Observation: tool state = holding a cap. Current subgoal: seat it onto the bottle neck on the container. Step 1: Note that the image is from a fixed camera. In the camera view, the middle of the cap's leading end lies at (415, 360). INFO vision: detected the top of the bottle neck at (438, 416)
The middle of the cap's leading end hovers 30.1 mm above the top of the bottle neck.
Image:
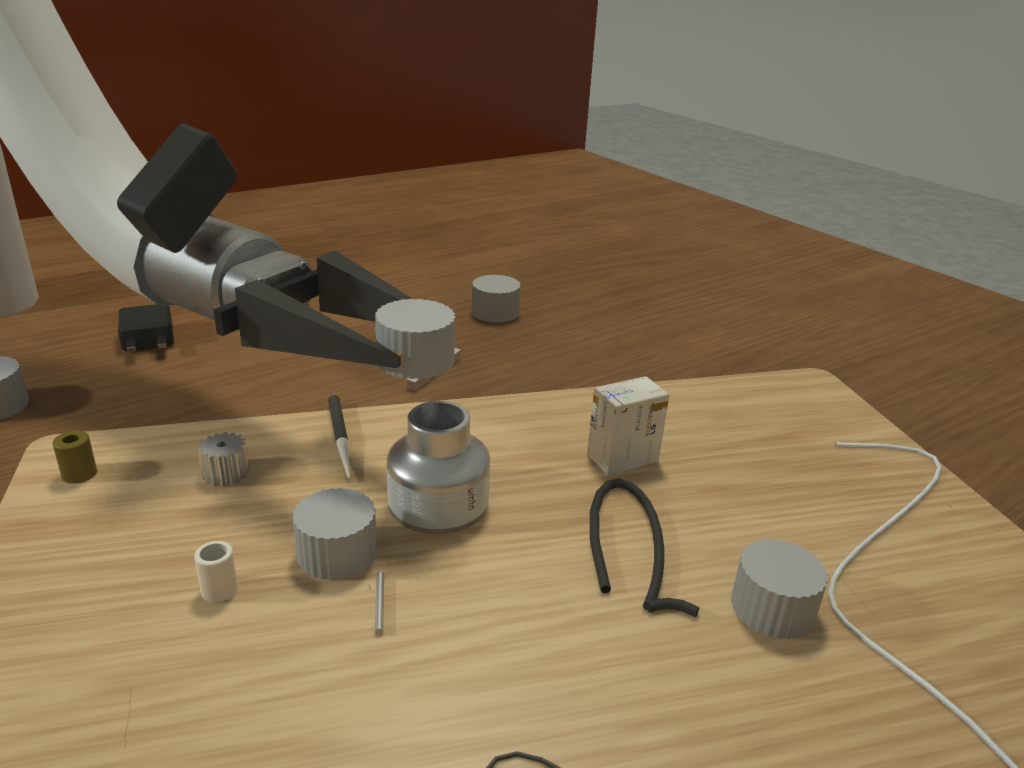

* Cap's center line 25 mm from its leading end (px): (415, 320)
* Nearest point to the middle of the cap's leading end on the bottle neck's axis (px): (439, 369)
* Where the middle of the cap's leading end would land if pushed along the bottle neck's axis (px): (416, 406)
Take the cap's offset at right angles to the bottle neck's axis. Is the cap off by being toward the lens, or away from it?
Away from the lens, 11.4 mm.
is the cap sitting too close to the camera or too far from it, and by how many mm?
too far from the camera, 11.4 mm
